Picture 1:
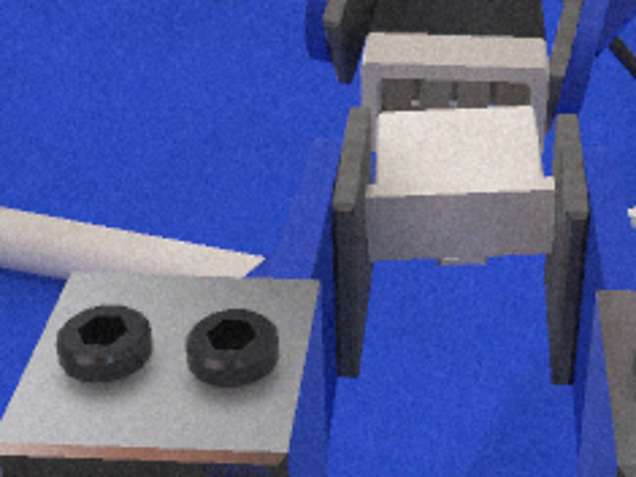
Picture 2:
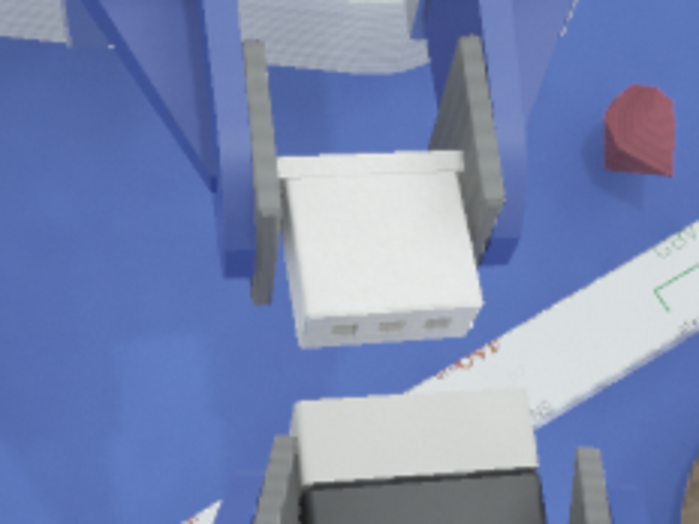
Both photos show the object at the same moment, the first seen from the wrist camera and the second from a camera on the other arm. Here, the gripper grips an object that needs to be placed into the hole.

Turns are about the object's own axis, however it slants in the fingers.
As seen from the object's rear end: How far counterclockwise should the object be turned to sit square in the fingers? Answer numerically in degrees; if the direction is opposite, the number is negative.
-3.6

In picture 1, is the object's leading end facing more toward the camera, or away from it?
Away

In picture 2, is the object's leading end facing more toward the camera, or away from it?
Toward
